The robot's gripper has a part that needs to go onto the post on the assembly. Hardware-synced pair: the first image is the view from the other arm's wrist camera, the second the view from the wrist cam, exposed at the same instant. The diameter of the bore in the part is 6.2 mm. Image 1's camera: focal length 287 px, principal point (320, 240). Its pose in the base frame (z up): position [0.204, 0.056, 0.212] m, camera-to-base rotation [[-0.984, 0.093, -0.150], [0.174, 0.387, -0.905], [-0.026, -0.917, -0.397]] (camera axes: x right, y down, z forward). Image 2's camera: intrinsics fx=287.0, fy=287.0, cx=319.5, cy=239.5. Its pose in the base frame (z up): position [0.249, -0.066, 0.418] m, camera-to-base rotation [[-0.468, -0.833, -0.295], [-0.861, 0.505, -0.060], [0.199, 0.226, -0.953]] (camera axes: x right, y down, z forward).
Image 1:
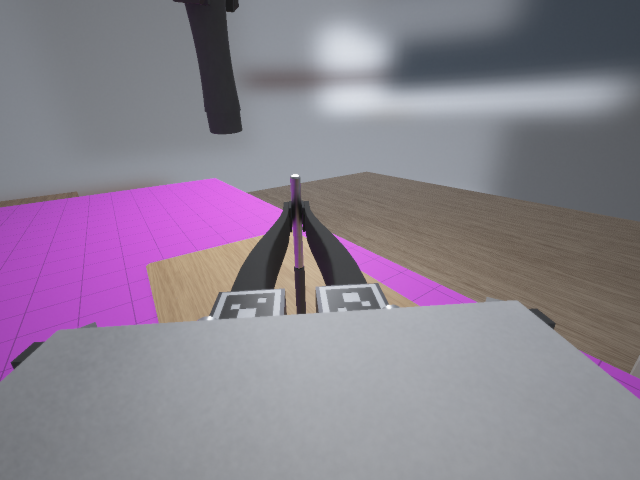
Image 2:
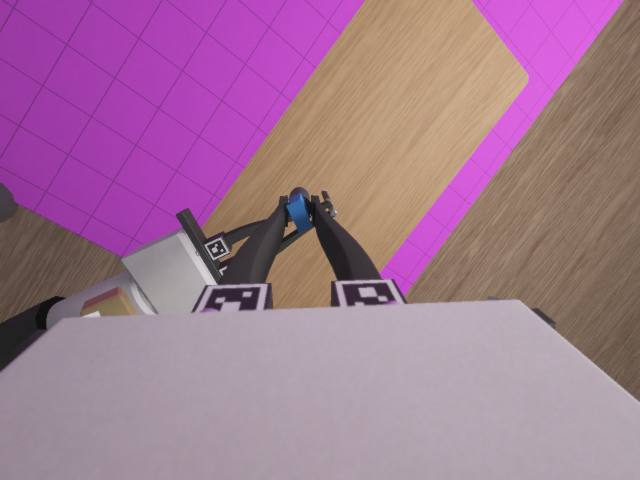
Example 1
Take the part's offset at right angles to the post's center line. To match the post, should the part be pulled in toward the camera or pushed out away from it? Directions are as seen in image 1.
Pushed out
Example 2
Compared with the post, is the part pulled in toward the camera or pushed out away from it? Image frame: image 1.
Pulled in
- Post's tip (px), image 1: (295, 175)
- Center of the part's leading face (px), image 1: (226, 131)
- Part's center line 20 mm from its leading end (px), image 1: (217, 78)
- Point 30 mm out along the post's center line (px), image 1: (292, 116)
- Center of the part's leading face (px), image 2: (299, 196)
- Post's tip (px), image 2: (333, 213)
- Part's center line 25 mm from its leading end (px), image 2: (299, 202)
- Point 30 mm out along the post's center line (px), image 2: (337, 222)
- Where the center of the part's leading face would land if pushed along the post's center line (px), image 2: (299, 190)
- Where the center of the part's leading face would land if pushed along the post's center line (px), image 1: (236, 190)
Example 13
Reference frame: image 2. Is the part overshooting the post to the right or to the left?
left
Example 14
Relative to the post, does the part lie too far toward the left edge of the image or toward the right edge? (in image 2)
It lies too far toward the left edge.
